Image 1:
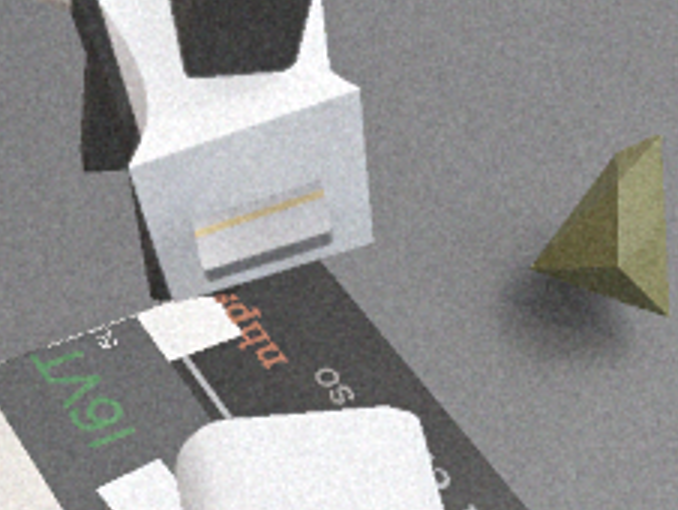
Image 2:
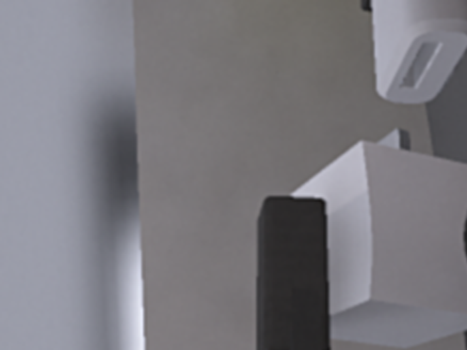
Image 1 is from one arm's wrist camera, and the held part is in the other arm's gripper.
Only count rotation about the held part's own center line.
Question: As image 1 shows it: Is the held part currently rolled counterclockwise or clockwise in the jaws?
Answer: Counterclockwise
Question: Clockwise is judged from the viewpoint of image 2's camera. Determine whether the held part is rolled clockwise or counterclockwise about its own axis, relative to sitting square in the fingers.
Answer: Clockwise
